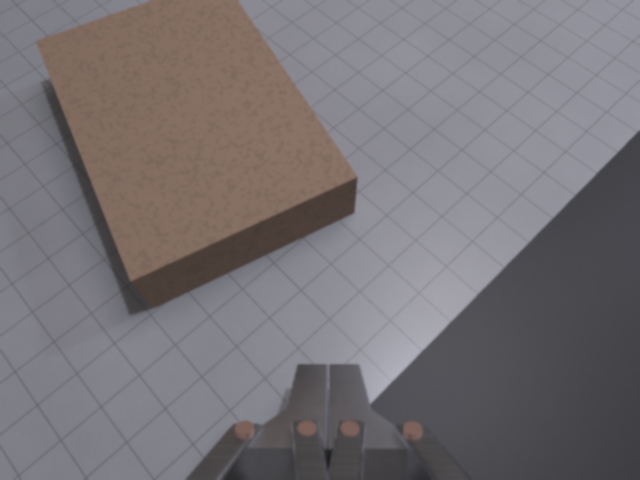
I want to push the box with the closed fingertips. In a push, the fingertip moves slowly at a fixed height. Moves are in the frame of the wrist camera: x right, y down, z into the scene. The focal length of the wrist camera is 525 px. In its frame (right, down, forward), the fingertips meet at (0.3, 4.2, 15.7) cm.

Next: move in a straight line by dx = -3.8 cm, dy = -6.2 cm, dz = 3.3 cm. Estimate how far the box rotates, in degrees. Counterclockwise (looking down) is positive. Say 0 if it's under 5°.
0

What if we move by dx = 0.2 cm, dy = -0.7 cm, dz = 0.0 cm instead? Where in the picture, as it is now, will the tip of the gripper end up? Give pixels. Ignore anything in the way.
(334, 356)

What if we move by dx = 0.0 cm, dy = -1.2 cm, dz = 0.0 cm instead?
(328, 340)

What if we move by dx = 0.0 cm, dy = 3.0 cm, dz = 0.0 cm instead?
(328, 479)

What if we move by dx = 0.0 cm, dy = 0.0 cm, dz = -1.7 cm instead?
(328, 396)

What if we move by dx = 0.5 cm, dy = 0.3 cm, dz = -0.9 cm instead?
(347, 400)
